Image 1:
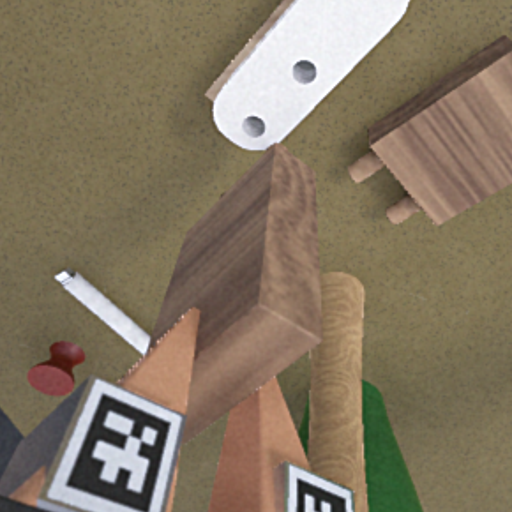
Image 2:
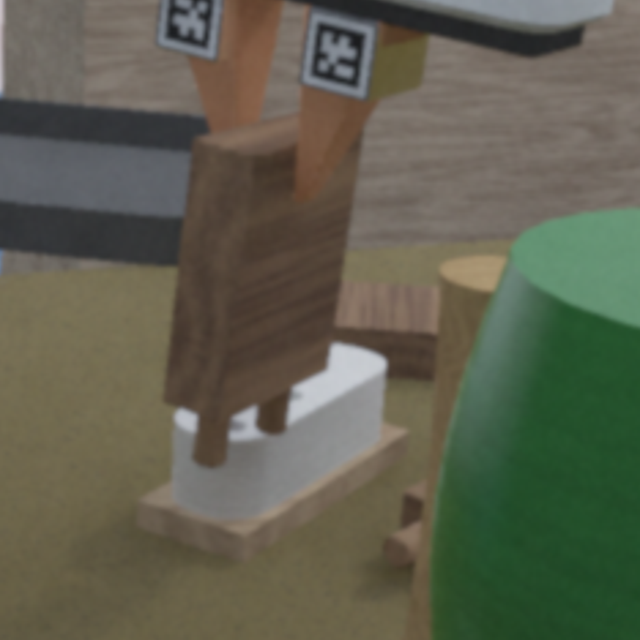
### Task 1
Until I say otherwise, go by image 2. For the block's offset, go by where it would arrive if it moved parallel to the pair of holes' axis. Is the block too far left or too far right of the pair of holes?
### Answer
left
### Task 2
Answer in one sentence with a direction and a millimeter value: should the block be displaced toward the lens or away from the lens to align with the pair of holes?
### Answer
It should be displaced 30 mm away from the lens.
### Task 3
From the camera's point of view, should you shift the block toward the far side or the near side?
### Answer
The far side
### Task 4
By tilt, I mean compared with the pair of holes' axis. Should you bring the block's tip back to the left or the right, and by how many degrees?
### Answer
The right, 4°
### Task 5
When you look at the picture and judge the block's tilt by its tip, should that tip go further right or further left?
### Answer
The tip should go further right.
